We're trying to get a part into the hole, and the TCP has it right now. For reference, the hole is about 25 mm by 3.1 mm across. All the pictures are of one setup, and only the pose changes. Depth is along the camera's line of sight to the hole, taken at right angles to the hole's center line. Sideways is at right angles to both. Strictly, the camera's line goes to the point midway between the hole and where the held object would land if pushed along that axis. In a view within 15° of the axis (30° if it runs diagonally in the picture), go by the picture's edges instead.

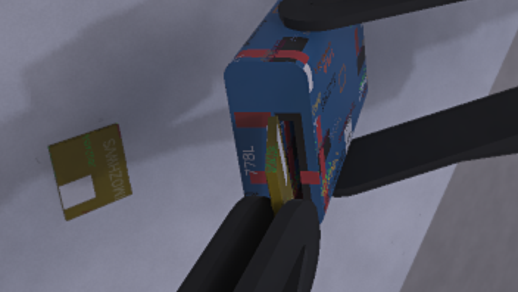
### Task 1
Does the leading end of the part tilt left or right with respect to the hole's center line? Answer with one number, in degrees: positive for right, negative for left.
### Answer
-10
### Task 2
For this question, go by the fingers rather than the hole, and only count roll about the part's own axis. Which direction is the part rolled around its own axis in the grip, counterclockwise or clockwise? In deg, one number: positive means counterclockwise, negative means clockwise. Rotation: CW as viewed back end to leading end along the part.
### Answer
+9
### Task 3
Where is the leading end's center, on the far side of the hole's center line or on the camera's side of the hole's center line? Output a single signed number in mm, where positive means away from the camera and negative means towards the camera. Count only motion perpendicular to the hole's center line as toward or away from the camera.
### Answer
-3.9
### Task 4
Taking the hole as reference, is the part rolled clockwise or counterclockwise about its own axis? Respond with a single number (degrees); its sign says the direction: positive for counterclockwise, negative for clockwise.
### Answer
+5

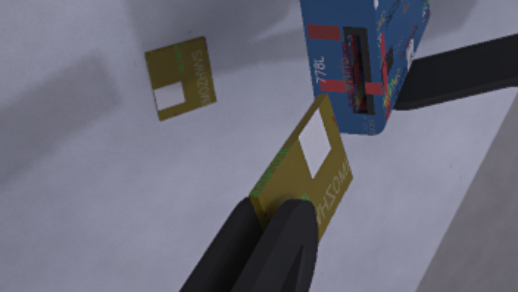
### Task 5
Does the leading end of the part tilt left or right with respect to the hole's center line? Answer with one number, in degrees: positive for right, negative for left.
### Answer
+3
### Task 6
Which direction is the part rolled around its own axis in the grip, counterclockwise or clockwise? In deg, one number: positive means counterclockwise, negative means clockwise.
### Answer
+8
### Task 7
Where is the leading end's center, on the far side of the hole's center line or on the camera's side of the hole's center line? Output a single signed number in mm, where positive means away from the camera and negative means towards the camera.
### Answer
-2.3
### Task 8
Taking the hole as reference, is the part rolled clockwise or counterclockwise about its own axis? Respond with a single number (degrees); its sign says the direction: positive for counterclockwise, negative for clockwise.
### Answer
+8
